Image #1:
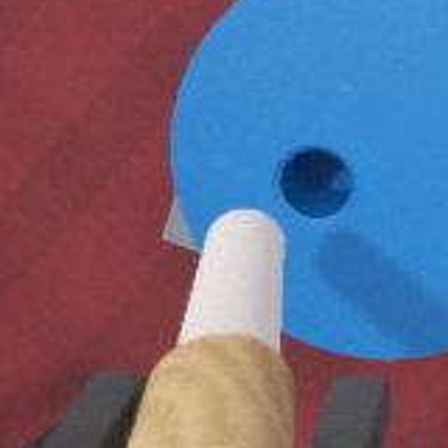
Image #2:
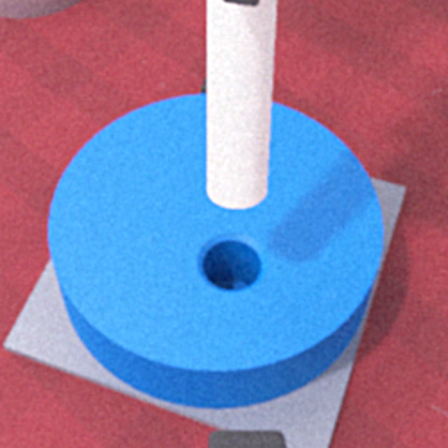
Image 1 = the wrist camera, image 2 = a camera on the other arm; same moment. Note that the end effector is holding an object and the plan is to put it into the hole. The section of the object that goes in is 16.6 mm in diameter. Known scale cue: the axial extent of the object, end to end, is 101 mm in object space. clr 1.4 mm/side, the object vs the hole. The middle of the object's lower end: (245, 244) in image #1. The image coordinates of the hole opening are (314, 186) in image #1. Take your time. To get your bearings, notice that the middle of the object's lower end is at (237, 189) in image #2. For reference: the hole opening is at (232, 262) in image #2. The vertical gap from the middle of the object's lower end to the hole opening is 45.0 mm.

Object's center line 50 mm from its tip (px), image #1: (230, 343)
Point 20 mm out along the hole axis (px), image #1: (292, 208)
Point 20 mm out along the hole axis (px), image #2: (233, 228)
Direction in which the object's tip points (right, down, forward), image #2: [0.06, 0.78, 0.62]
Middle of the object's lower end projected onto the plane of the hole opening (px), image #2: (233, 271)
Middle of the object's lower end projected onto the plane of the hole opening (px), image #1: (301, 187)
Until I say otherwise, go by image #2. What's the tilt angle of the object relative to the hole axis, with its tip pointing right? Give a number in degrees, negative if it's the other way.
1
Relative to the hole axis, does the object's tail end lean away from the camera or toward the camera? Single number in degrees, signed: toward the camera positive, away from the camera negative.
-16
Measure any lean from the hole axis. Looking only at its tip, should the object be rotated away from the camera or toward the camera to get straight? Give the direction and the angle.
Away from the camera, 16°
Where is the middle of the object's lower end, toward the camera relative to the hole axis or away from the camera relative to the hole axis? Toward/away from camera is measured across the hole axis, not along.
Toward
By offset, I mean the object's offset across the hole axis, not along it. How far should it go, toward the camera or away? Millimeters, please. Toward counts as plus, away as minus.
-3.4 mm
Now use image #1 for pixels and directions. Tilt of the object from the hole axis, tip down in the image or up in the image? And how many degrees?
Up, 1°
